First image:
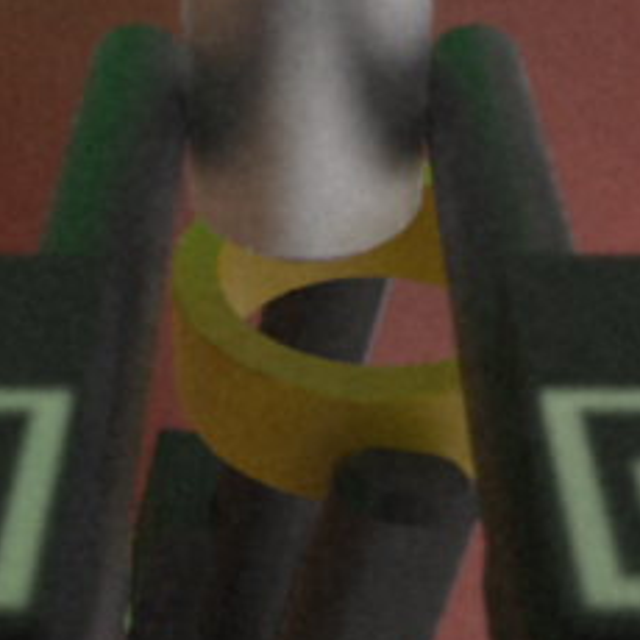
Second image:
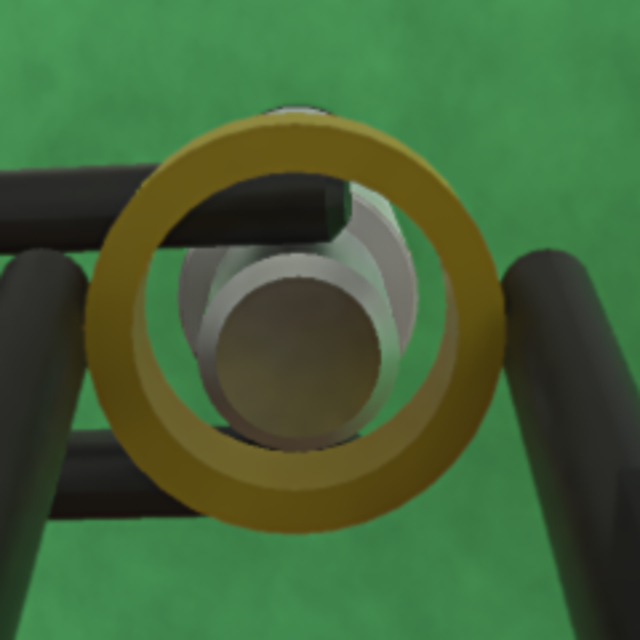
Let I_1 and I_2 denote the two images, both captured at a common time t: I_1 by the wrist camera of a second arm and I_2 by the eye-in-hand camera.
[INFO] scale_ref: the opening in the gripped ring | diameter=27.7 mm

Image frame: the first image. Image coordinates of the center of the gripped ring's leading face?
(376, 264)
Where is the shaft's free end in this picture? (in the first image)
(305, 208)
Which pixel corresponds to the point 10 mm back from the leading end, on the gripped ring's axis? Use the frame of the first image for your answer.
(373, 354)
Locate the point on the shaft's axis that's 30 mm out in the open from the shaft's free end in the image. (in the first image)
(303, 471)
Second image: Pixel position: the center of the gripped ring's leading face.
(295, 307)
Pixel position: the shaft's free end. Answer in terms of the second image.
(298, 358)
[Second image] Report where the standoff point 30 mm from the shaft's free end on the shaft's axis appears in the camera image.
(299, 446)
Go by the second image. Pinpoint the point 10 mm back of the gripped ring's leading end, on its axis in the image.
(295, 330)
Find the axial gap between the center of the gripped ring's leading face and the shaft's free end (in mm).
6 mm
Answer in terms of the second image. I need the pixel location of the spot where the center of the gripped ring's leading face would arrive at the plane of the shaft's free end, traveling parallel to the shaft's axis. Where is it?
(295, 294)
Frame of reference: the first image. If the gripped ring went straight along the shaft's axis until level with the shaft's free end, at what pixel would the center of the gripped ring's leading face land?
(378, 208)
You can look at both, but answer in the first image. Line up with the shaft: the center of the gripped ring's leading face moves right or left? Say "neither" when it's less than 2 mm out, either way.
Left
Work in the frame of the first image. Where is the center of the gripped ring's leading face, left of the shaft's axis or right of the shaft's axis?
Right
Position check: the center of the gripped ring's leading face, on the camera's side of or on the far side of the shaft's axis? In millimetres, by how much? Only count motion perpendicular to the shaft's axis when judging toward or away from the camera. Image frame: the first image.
0 mm
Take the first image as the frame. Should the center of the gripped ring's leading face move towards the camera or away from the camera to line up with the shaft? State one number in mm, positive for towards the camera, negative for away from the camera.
0
